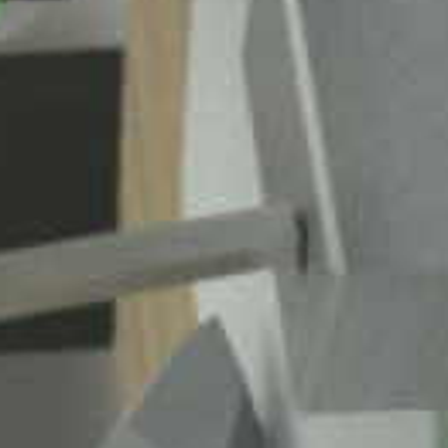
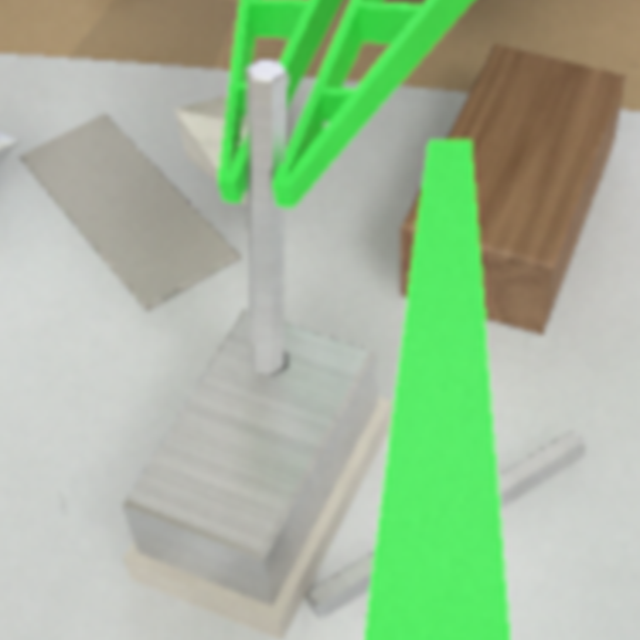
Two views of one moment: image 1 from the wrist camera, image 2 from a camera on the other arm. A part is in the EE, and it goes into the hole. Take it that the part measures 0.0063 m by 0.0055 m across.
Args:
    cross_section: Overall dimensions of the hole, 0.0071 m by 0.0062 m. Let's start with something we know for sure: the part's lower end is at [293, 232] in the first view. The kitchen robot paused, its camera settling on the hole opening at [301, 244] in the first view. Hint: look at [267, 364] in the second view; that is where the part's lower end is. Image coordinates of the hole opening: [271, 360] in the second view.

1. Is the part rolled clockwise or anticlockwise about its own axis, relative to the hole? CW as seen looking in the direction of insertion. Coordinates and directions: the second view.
anticlockwise
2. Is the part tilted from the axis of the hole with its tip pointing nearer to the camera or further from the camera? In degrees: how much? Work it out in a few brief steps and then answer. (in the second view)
Tip at [267, 364]
50 mm back along its center line: [266, 133]
If it were straight, that would be at [243, 163]
The difference has a component of 29.7 px further from the camera
At about 4.39 px/mm, that's 29.7 / 4.39 = 6.8 mm
Its rear end leans asin(6.8 / 50) = 8° that way, so its tip points nearer to the camera
=> nearer, 8°
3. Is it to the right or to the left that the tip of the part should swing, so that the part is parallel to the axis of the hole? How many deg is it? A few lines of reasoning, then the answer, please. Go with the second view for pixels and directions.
Tip at [267, 364]
50 mm back along its center line: [266, 133]
If it were straight, that would be at [243, 163]
The difference has a component of 26.5 px to the right
At about 6.52 px/mm, that's 26.5 / 6.52 = 4.1 mm
Its rear end leans asin(4.1 / 50) = 5° that way, so its tip points to the left
=> right, 5°
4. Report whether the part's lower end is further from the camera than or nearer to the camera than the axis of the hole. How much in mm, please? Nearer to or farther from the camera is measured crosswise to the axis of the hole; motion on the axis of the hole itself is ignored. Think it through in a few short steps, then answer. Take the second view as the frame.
The second view: tip at [267, 364], hole at [271, 360]
The first view: tip at [293, 232], hole at [301, 244]
Let g be the gap along the axis, d the offset away from the second view's camera, and s the offset to the right in the second view
s ≈ -0.8 mm
In the second view it looks -0.5 mm out along the axis: 0.61 g + 0.79 d = -0.5
In the first view it looks 0.7 mm out along the axis: 0.98 g - 0.16 d + 0.08 s = 0.7
Solving: g = 0.6 mm, d = -1.1 mm
=> nearer, 1.1 mm
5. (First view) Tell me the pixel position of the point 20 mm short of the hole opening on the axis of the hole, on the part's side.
[88, 254]
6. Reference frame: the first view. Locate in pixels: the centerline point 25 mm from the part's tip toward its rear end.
[35, 279]
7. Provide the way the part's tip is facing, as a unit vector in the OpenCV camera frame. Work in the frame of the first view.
[0.98, -0.18, 0.01]
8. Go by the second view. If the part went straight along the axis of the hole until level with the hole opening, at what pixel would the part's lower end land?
[267, 366]
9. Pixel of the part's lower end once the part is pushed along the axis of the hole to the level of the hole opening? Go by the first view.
[299, 231]
